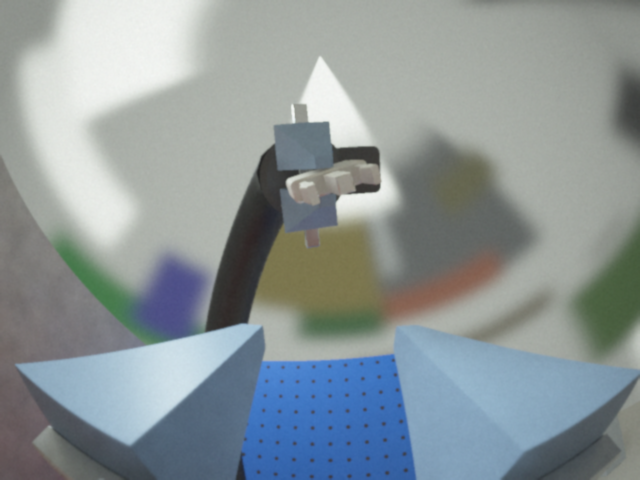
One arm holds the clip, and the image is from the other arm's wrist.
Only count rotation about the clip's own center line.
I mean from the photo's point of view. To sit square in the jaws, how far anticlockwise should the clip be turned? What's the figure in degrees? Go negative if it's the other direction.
-12
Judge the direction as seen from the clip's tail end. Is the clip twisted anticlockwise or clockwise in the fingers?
Clockwise
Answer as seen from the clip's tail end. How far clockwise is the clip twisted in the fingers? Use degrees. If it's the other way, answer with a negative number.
12
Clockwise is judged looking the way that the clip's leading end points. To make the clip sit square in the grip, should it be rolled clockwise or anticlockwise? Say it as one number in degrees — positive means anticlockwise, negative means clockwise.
12
